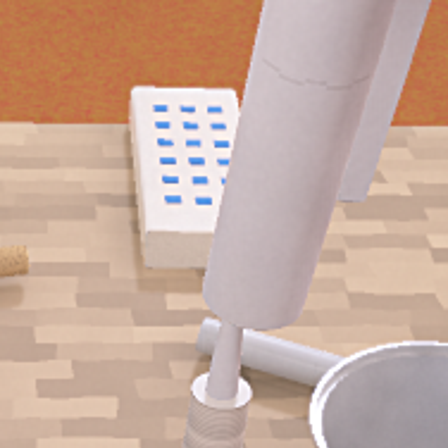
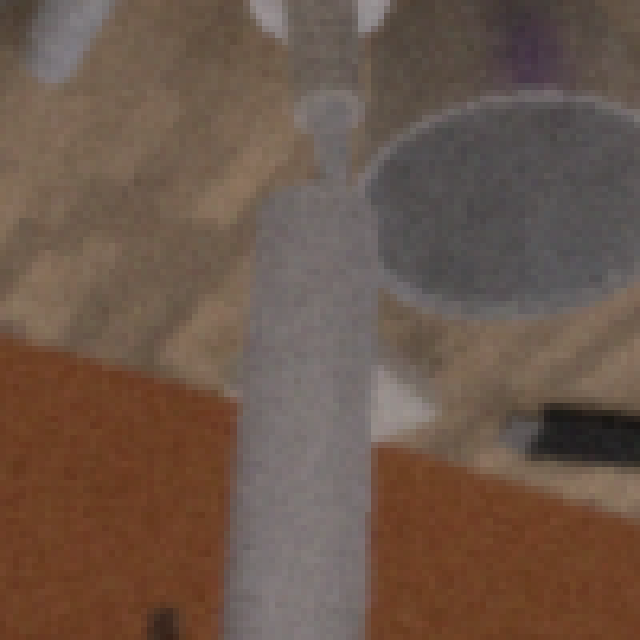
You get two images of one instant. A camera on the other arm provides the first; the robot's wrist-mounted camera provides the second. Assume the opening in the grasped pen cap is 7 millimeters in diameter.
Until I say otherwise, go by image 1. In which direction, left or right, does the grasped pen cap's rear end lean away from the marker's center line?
right

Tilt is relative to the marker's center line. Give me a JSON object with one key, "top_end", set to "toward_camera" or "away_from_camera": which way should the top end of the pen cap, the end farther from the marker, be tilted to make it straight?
{"top_end": "away_from_camera"}

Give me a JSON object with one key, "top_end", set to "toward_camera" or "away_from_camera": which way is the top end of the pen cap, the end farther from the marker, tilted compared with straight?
{"top_end": "toward_camera"}

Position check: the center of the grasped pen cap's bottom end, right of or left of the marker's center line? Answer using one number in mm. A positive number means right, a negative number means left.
1.5

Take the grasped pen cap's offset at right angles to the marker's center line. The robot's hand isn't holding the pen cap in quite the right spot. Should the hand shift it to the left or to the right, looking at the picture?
It should shift it to the left.
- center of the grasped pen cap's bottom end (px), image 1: (252, 299)
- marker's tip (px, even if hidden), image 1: (234, 309)
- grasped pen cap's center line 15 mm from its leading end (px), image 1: (289, 154)
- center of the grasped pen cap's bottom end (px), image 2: (318, 219)
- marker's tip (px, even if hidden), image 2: (334, 197)
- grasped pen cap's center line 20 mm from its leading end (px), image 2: (304, 431)
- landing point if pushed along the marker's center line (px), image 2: (317, 203)
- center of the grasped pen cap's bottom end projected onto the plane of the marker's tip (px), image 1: (249, 314)

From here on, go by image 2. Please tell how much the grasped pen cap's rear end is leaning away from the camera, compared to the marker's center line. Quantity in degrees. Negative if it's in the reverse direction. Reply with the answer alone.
0

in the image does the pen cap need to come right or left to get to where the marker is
right

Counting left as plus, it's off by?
1.4 mm
